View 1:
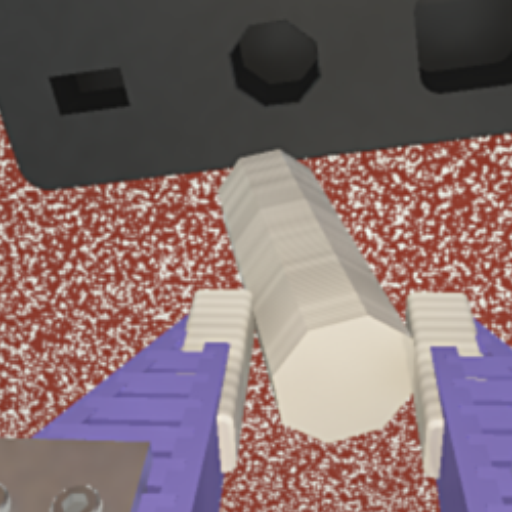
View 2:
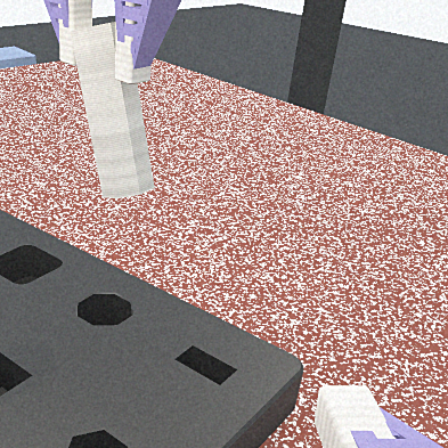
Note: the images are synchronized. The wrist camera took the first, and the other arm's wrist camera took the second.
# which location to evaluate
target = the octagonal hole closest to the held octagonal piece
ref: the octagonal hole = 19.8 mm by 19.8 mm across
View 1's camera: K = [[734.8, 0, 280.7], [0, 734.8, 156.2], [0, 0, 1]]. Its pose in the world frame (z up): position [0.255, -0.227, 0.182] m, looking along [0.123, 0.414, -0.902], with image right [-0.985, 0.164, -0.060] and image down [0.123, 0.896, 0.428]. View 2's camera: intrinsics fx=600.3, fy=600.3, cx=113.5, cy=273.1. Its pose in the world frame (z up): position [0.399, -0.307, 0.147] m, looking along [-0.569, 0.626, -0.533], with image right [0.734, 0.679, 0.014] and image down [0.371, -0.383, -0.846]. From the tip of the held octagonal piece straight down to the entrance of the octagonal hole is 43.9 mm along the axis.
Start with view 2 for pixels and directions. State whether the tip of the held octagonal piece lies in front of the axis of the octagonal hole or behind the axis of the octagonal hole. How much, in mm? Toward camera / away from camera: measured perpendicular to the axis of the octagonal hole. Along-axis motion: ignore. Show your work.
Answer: View 2: leading end at [128, 190], octagonal hole at [104, 308]
View 1: leading end at [267, 196], octagonal hole at [274, 65]
Let g be the gap along the axis, d the offset away from view 2's camera, and s the offset to the right in view 2
s ≈ 7.6 mm
In view 2 it looks 40.3 mm out along the axis: 0.81 g + 0.58 d - 0.01 s = 40.3
In view 1 it looks 3.8 mm across the axis (right is positive): 0.89 d - 0.45 s = 3.8
Solving: g = 44.0 mm, d = 8.1 mm
Answer: Behind, 8.1 mm
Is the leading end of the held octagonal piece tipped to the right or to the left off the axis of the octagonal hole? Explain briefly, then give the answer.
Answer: Leading end at [128, 190]
50 mm back along its center line: [100, 35]
If it were straight, that would be at [132, 35]
The difference has a component of 32.7 px to the left
At about 3.29 px/mm, that's 32.7 / 3.29 = 9.9 mm
Its tail end leans asin(9.9 / 50) = 11° that way, so its leading end points to the right
Answer: Right
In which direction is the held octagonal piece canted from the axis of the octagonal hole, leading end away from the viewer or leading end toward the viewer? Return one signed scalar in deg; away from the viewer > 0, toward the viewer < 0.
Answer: -10
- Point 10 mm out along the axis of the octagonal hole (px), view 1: [271, 79]
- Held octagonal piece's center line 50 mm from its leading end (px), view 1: [341, 366]
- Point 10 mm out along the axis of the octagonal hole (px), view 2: [104, 285]
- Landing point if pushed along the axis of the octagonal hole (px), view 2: [125, 296]
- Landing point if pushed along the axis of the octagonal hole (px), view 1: [281, 109]
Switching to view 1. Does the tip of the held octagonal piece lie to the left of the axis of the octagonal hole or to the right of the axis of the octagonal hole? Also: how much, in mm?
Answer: Right, 3.4 mm
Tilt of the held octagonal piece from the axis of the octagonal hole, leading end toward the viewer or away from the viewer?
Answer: Away
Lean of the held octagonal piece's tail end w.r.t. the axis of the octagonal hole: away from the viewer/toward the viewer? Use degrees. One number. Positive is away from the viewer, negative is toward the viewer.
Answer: -5
